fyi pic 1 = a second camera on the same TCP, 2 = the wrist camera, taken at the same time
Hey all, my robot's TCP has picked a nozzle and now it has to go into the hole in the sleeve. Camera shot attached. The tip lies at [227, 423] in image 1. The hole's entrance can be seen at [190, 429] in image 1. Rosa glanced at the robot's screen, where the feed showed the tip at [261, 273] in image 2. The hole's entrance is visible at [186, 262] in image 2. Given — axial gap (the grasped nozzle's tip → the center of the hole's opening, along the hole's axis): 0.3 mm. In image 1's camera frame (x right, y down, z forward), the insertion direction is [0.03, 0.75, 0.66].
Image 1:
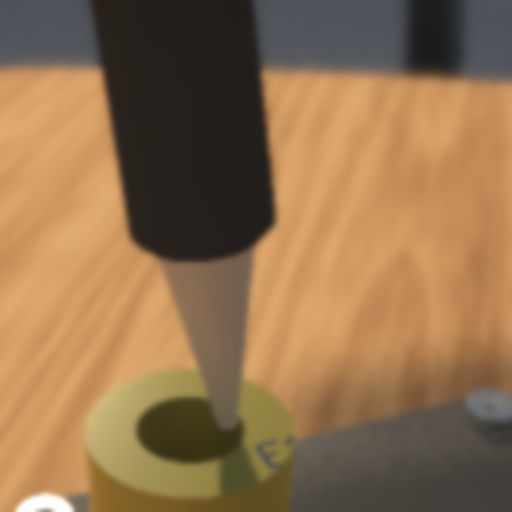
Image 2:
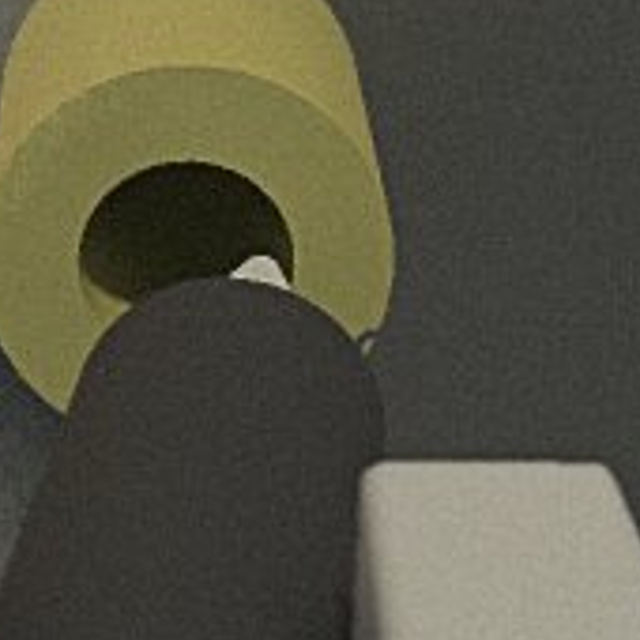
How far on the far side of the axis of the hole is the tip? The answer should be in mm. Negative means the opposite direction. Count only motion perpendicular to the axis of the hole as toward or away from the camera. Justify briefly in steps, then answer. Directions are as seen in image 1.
Image 1: tip at [227, 423], hole at [190, 429]
Image 2: tip at [261, 273], hole at [186, 262]
Let g be the gap along the axis, d the offset away from image 1's camera, and s the offset to the right in image 1
s ≈ 3.5 mm
In image 1 it looks 0.5 mm out along the axis: 0.79 g + 0.61 d - 0.01 s = 0.5
In image 2 it looks 0.7 mm out along the axis: 0.37 g - 0.88 d + 0.31 s = 0.7
Solving: g = 0.3 mm, d = 0.5 mm
=> +0.5
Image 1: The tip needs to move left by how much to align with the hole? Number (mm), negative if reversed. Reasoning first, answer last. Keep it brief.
Tip at [227, 423], hole at [190, 429]
Gap along the axis ≈ 0.3 mm
Pushed straight in, it lands at [227, 425]
Its miss has a component of 37.6 px right
Scale that way ≈ 10.63 px/mm
Offset = 37.6 / 10.63 = 3.5 mm
=> +3.5
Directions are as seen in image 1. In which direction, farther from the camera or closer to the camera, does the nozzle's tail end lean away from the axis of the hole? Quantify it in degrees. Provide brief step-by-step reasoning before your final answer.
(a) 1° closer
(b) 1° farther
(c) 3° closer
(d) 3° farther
If it were straight, the nozzle would be seen about 52° from end-on
It's seen about 55° from end-on
Its tail end leans 55 - 52 = 3° farther from the camera, so its tip points closer to the camera
=> d
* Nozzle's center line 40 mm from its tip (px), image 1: [173, 9]
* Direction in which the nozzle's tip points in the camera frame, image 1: [0.15, 0.77, 0.62]
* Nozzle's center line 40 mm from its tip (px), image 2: [185, 620]
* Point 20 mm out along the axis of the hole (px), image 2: [193, 443]
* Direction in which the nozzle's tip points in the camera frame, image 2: [0.11, -0.29, 0.95]
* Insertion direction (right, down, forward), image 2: [0.01, -0.37, 0.93]
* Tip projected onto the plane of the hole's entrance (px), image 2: [260, 271]
